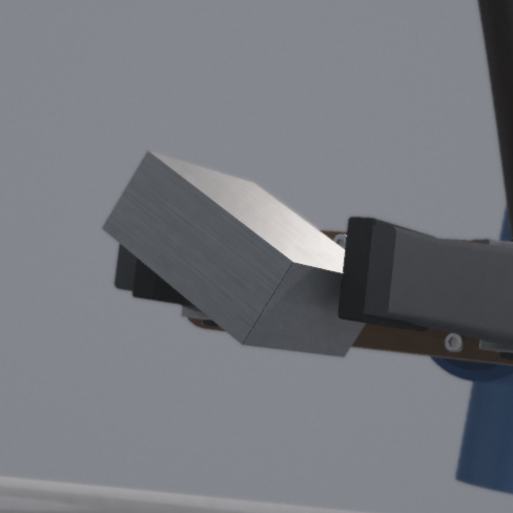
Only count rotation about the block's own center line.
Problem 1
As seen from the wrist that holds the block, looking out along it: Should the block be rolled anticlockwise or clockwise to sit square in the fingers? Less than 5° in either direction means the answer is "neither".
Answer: clockwise

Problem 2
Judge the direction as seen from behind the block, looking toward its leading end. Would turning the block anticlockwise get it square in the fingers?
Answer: no

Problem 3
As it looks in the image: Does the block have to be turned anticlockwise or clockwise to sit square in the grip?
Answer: anticlockwise

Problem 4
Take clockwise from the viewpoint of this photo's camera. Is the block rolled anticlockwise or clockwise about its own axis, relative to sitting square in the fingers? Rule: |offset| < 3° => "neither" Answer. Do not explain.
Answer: clockwise
